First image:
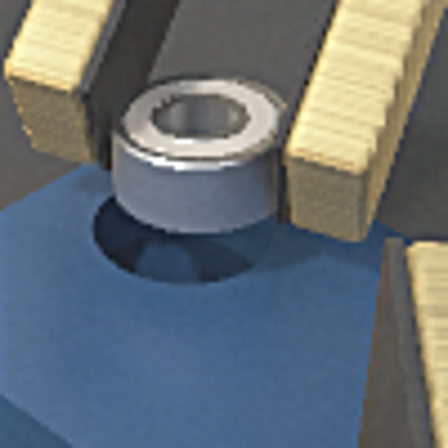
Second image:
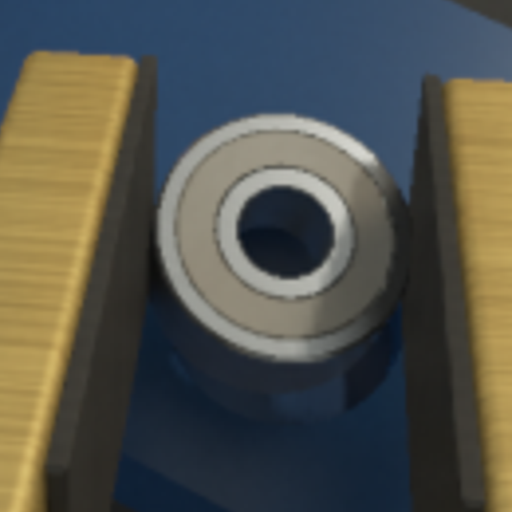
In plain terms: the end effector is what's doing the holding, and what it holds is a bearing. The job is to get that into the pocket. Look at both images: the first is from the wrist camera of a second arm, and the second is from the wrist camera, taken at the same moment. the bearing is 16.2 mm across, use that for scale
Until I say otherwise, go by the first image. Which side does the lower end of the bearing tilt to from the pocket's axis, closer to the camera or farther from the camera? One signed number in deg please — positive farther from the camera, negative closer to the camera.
-1
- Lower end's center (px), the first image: (201,182)
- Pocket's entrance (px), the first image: (181,229)
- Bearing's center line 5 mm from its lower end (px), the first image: (200,135)
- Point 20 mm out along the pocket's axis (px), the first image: (191,44)
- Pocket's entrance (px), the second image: (285,302)
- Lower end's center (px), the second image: (268,270)
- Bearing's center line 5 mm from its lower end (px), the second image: (280,243)
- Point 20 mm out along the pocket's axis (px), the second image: (317,186)
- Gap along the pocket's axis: 5.8 mm
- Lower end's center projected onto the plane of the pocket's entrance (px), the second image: (261,299)
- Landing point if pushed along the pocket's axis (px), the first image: (198,233)
